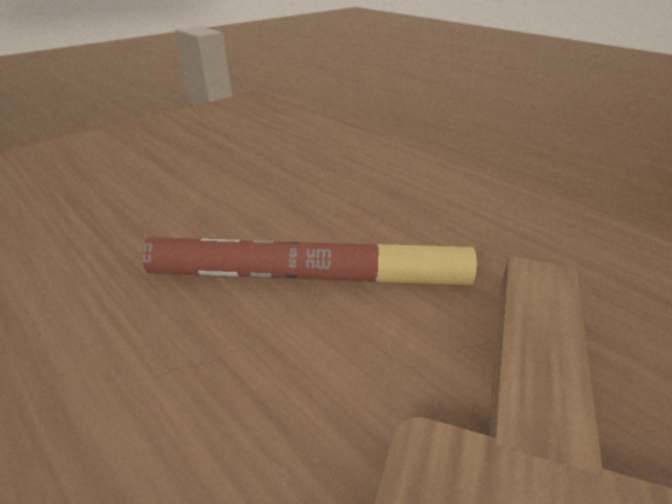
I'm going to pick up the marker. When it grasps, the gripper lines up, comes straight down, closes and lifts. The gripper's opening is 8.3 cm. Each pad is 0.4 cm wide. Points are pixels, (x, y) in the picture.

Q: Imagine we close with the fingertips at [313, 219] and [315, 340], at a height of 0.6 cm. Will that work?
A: Yes.
